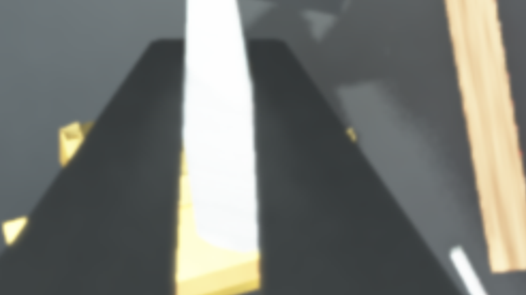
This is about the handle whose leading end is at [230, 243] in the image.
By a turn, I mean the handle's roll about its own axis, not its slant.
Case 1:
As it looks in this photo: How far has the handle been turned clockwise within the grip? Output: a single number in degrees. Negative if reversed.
15.6

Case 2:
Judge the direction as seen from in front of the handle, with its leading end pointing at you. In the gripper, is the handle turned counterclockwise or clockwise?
Counterclockwise

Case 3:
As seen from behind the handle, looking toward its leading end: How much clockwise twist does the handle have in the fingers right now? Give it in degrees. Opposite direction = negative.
15.6

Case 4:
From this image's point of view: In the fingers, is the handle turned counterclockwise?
No
